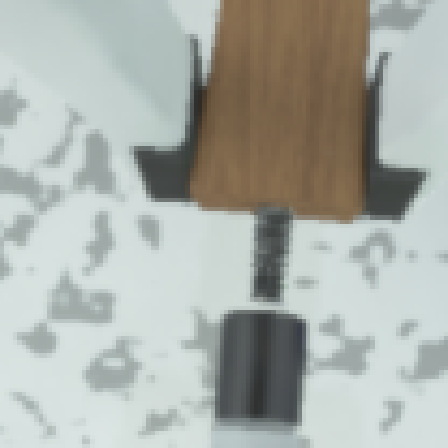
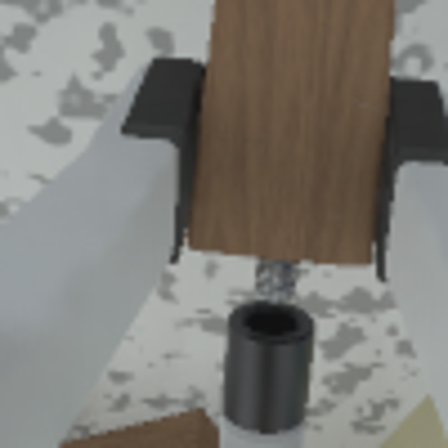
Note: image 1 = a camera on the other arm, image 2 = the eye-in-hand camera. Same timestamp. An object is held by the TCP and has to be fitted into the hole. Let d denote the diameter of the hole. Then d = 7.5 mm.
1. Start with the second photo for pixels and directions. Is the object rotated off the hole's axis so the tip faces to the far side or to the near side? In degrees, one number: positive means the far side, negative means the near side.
11

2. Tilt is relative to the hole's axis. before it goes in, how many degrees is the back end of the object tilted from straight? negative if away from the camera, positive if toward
+11°
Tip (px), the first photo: [266, 302]
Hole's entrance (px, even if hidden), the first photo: [265, 318]
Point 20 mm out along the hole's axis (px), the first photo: [276, 184]
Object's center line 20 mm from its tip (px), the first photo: [279, 165]
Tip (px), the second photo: [274, 289]
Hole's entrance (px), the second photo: [272, 319]
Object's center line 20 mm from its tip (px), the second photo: [287, 167]
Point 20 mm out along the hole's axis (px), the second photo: [284, 184]
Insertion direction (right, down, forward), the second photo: [-0.09, 0.93, 0.36]
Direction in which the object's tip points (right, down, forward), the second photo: [-0.10, 0.84, 0.53]
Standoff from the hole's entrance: 3.0 mm
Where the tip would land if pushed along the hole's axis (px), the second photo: [273, 308]
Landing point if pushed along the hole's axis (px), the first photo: [264, 323]
